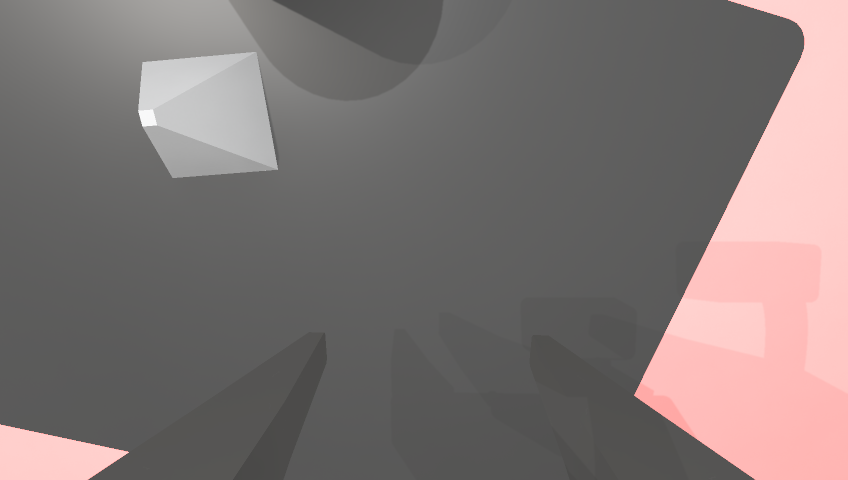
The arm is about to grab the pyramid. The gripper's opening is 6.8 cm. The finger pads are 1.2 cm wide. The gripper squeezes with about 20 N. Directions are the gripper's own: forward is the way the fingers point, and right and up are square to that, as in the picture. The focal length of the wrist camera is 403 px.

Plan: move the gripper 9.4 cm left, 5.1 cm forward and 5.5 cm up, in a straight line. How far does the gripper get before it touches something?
All the way

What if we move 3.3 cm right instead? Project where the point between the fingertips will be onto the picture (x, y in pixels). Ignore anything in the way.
(528, 348)

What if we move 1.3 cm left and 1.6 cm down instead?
(389, 388)
